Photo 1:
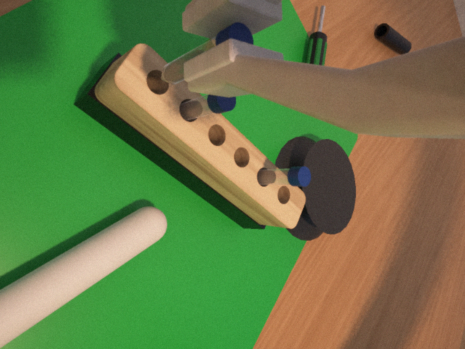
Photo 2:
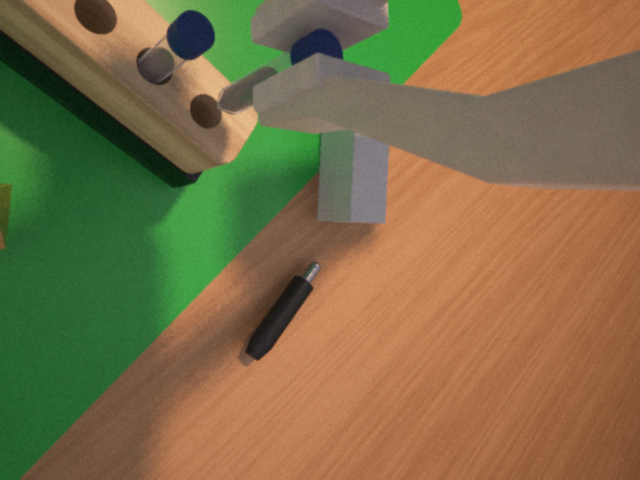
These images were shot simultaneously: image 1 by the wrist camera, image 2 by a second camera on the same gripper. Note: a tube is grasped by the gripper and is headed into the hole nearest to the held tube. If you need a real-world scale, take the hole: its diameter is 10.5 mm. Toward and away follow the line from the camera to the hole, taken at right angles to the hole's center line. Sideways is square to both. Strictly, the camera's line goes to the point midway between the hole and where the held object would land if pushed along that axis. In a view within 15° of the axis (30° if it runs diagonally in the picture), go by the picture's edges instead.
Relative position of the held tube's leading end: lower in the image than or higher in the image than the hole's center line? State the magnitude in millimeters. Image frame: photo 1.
Higher, 1 mm
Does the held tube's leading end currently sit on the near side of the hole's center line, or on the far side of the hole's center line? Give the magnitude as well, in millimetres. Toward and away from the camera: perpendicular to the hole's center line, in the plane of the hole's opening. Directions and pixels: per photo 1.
Near side, 1 mm
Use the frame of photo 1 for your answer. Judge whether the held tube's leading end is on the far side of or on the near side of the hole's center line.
Near side
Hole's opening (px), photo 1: x=157, y=82
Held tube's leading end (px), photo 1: x=163, y=78
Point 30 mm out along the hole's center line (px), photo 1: x=196, y=63
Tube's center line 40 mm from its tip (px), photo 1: x=223, y=48
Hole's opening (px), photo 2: x=206, y=111
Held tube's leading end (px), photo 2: x=219, y=106
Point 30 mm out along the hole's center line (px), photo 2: x=258, y=84
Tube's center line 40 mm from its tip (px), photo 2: x=301, y=64
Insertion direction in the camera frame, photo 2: [-0.63, 0.02, 0.78]
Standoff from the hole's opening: 7 mm
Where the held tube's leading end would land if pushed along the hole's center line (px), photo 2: x=209, y=111
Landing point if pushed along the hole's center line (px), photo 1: x=155, y=81
